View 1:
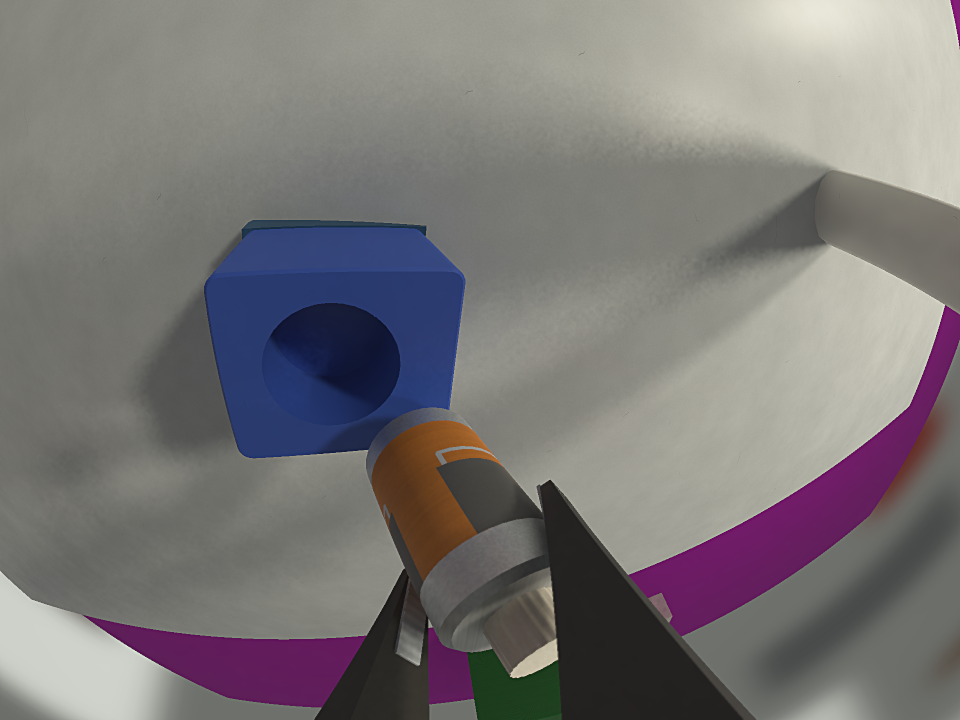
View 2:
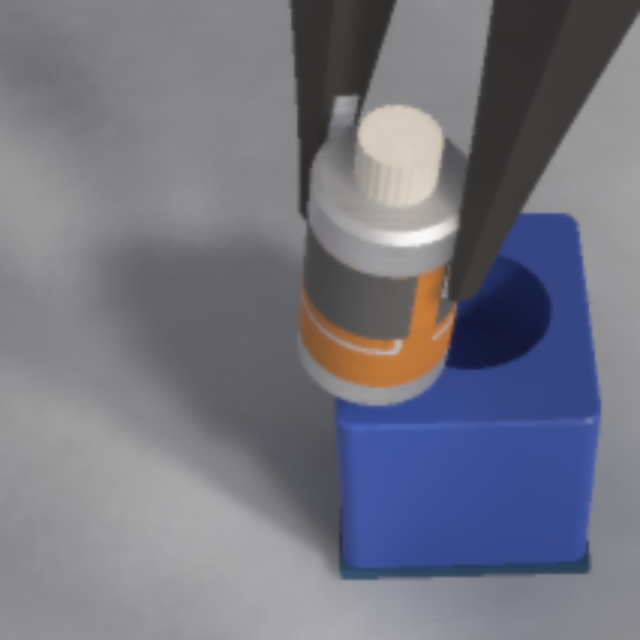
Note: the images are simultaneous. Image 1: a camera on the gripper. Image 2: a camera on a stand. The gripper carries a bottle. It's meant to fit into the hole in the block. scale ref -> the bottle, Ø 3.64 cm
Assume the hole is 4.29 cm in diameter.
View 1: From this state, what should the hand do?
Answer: Swing the bottle's tail end 7° to the left and 5° further from the camera, pivoting on its leading end. Shift the bottle 21.3 mm to the left and 29.1 mm nearer to the camera. Then guide it straight in.
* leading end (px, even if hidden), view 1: (419, 453)
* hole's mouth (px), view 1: (331, 369)
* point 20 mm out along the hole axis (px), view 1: (333, 409)
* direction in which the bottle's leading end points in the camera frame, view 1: [-0.45, -0.40, 0.80]
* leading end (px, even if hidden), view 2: (371, 349)
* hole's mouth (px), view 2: (468, 308)
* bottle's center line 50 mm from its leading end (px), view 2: (390, 213)
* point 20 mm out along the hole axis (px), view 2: (470, 252)
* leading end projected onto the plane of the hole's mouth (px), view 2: (373, 385)
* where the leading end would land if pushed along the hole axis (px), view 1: (410, 427)

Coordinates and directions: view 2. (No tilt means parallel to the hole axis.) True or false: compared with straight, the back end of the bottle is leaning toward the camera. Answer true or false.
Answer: true

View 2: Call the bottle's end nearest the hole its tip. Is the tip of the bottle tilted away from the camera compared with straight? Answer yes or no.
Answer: yes
